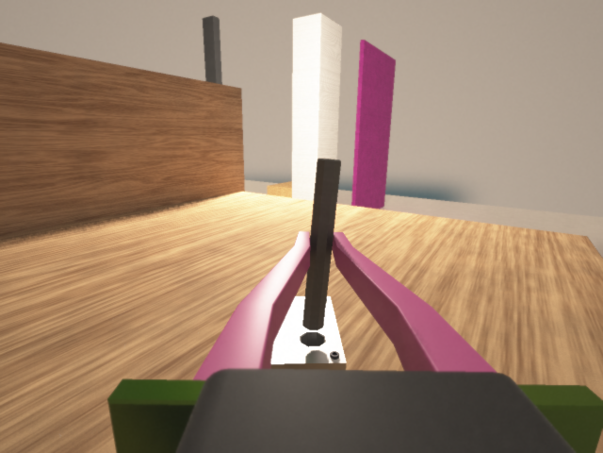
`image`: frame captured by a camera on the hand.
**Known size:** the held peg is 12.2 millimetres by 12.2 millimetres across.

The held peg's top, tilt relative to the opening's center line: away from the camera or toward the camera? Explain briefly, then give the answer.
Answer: If it were straight, the held peg would be seen about 58° from end-on
It's seen about 60° from end-on
Its top leans 60 - 58 = 2° away from the camera, so its lower end points toward the camera
So: away

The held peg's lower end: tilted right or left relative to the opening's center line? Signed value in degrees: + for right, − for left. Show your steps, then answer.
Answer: Lower end at (312,325)
50 mm back along its center line: (320,243)
If it were straight, that would be at (314,243)
The difference has a component of 6.0 px right
At about 1.83 px/mm, that's 6.0 / 1.83 = 3.3 mm
Its top leans asin(3.3 / 50) = 4° that way, so its lower end points left
So: -4

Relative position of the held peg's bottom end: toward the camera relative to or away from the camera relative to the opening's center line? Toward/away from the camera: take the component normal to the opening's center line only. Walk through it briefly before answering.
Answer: Lower end at (312,325), opening at (312,339)
Gap along the axis ≈ 7.7 mm
Pushed straight in, it lands at (312,337)
Its miss has a component of 1.6 px away from the camera
Scale that way ≈ 1.0 px/mm
Offset = 1.6 / 1.0 = 1.6 mm
So: away

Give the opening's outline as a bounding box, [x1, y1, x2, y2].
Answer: [300, 332, 324, 346]

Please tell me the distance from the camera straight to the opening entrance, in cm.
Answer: 20.4 cm

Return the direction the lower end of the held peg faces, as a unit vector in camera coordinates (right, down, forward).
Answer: [-0.08, 0.97, 0.23]
